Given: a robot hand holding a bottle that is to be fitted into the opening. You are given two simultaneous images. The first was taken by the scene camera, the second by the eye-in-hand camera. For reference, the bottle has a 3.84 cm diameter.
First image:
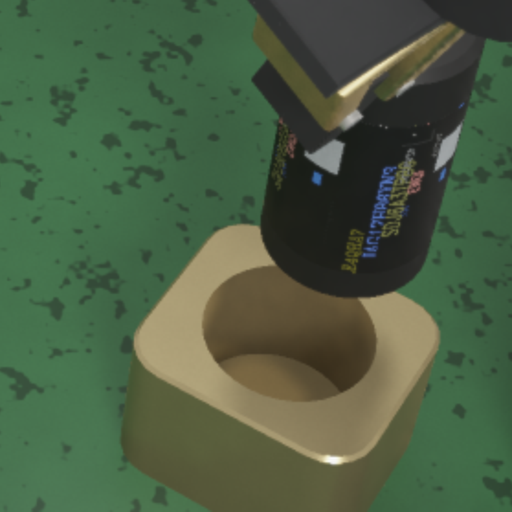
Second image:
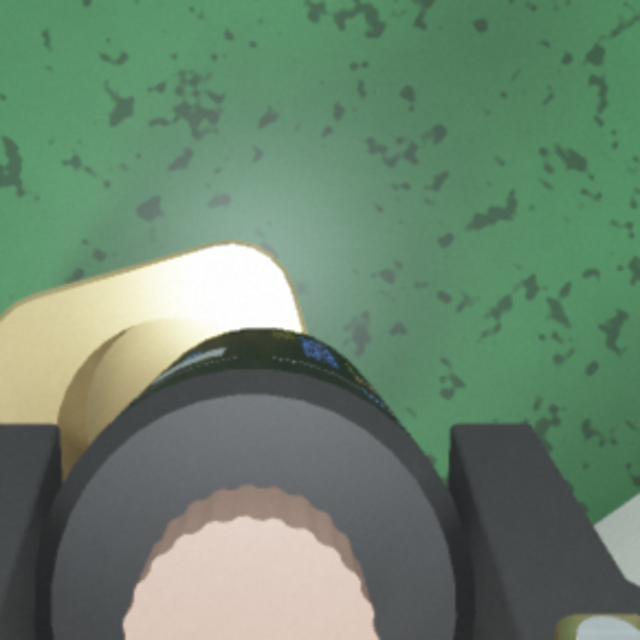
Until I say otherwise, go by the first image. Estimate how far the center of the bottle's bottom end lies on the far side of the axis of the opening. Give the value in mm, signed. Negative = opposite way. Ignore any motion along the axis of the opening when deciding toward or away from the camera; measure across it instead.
12.4
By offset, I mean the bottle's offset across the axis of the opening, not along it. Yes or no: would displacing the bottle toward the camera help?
Yes
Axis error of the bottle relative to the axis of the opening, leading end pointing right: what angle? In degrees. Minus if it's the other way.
0
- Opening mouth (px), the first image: (289, 331)
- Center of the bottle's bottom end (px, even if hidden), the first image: (342, 238)
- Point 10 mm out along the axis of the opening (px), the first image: (295, 304)
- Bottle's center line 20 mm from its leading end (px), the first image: (356, 180)
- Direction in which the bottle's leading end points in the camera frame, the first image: [-0.02, 0.71, 0.71]
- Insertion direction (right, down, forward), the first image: [-0.03, 0.72, 0.70]
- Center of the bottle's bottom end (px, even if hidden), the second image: (262, 456)
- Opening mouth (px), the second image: (175, 439)
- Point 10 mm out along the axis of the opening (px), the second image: (171, 449)
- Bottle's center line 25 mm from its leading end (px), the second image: (259, 490)
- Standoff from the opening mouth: 21.7 mm
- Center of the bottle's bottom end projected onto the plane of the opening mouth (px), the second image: (261, 434)
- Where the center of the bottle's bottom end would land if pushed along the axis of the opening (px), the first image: (328, 299)
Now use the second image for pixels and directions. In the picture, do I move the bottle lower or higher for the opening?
Move it lower in the picture.
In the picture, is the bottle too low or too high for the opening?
It's too high in the picture.
